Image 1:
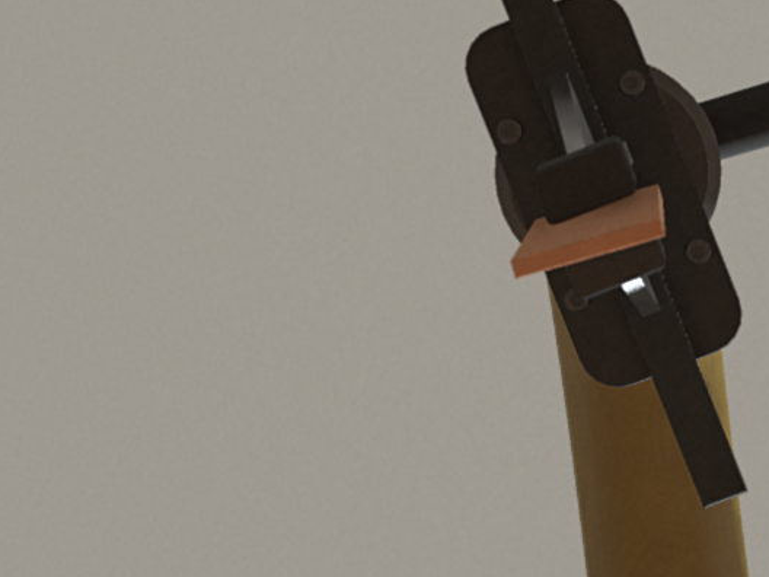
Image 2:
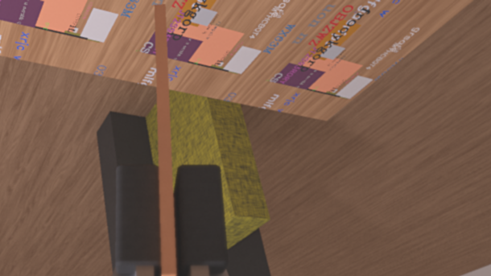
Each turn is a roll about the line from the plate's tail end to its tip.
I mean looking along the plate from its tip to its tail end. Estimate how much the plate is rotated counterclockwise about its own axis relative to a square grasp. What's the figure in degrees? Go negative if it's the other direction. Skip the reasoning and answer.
-5
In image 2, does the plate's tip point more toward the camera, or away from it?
Away
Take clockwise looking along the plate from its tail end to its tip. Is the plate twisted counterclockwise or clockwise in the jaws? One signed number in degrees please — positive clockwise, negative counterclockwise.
-5
